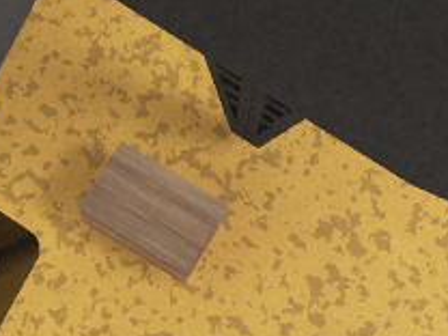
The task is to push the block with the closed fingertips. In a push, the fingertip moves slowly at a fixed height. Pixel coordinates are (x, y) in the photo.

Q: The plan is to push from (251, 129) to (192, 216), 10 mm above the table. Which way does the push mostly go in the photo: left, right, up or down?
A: down

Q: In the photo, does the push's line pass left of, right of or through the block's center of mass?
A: Right of it

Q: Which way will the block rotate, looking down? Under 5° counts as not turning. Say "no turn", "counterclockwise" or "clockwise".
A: clockwise
